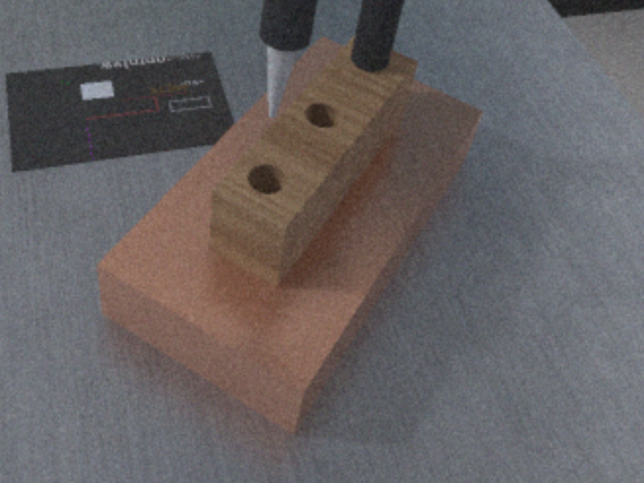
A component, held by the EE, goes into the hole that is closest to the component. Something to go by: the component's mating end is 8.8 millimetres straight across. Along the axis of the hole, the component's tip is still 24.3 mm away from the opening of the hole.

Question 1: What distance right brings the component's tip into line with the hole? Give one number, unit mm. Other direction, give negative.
0.8

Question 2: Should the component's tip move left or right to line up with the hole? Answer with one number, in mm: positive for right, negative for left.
0.8

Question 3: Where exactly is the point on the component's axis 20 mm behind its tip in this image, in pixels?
(282, 52)

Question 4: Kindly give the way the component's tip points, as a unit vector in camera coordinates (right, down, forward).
[-0.16, 0.84, 0.52]

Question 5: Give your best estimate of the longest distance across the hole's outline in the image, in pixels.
39

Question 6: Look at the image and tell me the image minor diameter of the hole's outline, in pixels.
29

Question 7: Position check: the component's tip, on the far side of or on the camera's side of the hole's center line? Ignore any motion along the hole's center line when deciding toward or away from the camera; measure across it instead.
far side

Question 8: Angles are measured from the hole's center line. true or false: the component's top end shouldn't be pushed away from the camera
true

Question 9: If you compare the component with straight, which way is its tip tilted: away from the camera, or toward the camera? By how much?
Toward the camera, 12 degrees

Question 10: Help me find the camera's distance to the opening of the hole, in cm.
23.9 cm

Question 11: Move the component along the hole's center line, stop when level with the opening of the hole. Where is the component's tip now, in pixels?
(264, 174)

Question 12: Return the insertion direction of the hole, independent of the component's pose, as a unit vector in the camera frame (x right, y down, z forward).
[-0.12, 0.71, 0.69]

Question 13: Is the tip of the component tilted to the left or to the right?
The tip is tilted to the left.

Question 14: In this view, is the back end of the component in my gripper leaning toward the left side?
No

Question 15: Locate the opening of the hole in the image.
(267, 178)

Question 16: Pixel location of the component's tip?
(272, 116)
